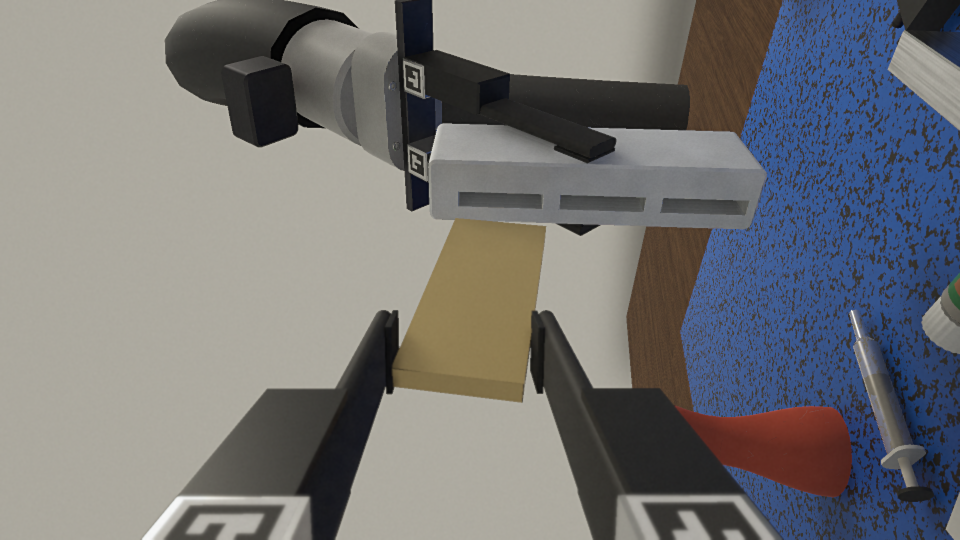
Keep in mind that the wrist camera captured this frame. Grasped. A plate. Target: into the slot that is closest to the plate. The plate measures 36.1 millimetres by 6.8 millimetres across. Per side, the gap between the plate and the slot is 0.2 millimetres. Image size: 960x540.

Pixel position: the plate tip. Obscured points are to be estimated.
x=500, y=229

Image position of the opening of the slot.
x=500, y=200

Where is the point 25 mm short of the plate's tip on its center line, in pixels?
x=491, y=260

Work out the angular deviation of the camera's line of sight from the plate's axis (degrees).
28 degrees

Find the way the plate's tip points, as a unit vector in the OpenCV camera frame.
[0.15, -0.51, 0.85]

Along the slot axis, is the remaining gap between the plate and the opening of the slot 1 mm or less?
no

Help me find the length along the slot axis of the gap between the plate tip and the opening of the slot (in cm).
2.5 cm

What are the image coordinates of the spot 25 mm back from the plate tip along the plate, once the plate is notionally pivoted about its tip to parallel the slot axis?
x=499, y=264

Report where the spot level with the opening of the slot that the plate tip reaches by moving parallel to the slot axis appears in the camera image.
x=500, y=199

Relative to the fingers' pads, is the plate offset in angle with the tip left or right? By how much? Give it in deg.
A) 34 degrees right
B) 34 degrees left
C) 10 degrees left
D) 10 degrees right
D

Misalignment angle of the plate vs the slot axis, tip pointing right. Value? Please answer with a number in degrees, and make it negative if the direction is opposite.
7

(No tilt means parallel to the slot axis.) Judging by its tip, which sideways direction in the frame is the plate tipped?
Right

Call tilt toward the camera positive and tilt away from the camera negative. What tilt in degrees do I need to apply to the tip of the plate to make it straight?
+4°

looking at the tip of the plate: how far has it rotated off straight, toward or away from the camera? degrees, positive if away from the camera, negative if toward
+4°

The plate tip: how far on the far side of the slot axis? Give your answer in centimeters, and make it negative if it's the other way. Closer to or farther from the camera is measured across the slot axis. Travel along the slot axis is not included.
-0.1
